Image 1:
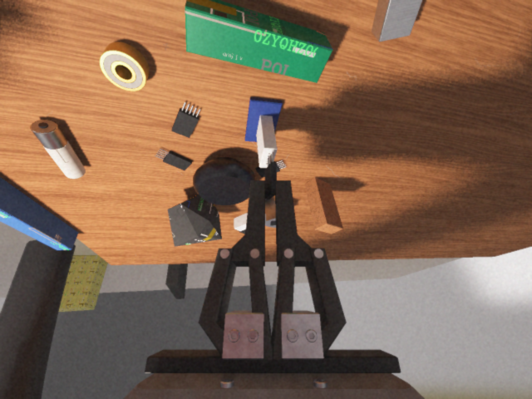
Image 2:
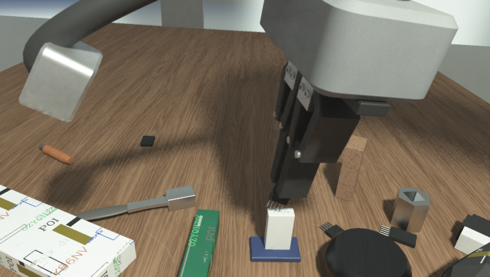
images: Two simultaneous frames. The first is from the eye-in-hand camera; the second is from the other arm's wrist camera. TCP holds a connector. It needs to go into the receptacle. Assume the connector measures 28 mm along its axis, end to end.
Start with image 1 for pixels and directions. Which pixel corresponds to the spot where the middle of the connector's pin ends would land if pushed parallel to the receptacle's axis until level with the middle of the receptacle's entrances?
(269, 152)
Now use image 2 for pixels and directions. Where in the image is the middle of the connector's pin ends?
(273, 208)
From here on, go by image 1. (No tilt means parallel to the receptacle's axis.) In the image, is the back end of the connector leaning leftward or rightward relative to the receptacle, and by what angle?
Leftward, 7°
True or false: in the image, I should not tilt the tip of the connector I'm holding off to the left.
False
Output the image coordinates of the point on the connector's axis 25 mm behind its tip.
(270, 192)
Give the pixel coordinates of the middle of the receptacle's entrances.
(268, 158)
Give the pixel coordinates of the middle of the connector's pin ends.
(270, 155)
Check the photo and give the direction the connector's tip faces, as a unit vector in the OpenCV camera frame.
[0.00, -0.97, 0.24]
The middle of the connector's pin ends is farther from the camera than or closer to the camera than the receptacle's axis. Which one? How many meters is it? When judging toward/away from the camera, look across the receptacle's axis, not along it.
Closer, 0.0057 m
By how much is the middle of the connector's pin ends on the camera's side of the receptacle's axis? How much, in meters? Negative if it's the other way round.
0.0057
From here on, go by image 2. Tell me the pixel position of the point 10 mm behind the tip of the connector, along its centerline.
(278, 198)
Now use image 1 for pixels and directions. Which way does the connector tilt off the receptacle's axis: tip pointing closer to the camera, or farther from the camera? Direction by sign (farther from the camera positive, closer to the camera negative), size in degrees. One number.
-17
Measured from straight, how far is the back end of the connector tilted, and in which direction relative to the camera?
17°, away from the camera
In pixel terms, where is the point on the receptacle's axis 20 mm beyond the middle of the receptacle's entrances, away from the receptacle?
(271, 182)
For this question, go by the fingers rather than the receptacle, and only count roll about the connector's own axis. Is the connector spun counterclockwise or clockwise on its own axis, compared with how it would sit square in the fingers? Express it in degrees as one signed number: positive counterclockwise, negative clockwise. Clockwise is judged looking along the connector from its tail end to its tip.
-17
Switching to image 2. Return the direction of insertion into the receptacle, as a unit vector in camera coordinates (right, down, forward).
[-0.06, 0.88, 0.47]
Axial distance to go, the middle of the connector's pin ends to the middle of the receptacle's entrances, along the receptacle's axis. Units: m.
0.0025 m
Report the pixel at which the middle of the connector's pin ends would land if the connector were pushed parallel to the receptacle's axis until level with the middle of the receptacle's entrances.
(272, 211)
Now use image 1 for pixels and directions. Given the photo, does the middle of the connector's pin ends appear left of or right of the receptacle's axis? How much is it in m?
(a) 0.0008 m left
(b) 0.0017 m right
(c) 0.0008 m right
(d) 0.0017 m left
b
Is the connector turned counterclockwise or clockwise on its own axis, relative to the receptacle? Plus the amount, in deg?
Clockwise, 6°
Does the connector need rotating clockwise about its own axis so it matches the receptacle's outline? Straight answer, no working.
No
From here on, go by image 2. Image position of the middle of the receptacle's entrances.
(281, 211)
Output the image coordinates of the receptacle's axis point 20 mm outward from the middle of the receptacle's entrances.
(283, 189)
